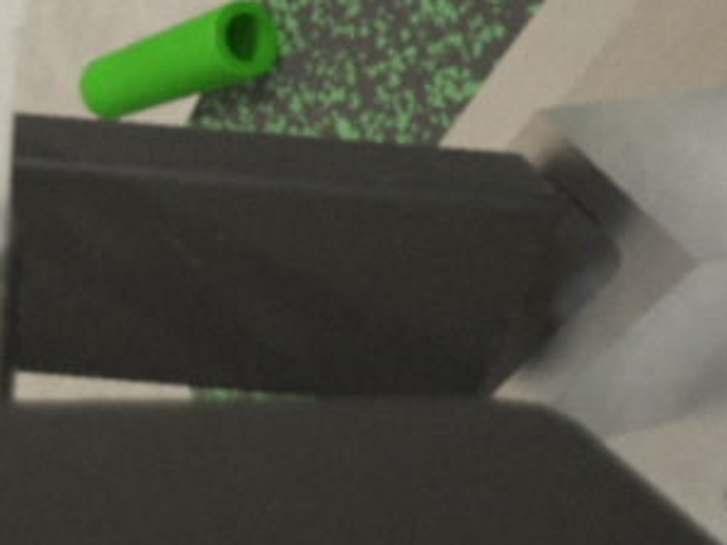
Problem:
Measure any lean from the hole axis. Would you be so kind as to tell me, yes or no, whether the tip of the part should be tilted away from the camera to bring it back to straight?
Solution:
Yes
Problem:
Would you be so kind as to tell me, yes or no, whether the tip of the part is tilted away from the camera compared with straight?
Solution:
No
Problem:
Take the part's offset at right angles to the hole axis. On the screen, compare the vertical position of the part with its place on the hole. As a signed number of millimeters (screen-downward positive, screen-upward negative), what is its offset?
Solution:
-2.6 mm
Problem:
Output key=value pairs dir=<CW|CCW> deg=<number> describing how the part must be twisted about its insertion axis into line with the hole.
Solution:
dir=CW deg=16
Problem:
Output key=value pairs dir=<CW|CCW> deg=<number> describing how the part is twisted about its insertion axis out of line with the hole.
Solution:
dir=CCW deg=16
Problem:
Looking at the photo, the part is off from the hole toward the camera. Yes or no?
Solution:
Yes
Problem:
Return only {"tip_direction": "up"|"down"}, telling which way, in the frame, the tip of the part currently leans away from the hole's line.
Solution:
{"tip_direction": "down"}
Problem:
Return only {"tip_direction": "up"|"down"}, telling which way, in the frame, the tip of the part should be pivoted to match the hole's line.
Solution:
{"tip_direction": "up"}
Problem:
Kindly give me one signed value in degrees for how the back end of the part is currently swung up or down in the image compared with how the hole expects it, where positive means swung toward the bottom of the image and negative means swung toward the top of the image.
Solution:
-15°
